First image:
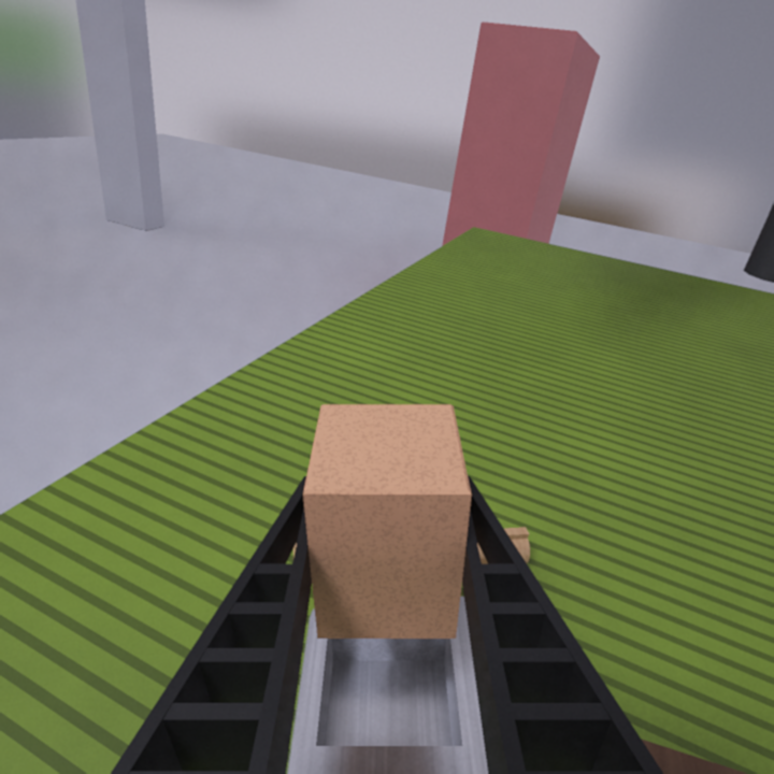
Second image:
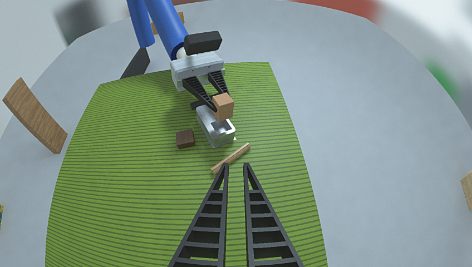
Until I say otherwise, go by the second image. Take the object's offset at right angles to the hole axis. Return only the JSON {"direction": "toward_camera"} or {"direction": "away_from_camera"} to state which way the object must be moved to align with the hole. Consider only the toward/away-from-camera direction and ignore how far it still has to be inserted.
{"direction": "away_from_camera"}

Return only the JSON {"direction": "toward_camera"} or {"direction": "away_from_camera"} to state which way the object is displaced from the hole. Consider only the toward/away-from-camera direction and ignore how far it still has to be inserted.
{"direction": "toward_camera"}

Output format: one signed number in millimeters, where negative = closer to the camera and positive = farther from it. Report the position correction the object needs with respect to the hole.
0.7

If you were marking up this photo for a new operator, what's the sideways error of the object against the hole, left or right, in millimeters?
Right, 1.1 mm

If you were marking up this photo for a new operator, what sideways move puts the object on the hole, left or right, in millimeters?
Left, 1.1 mm

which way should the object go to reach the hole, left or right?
left
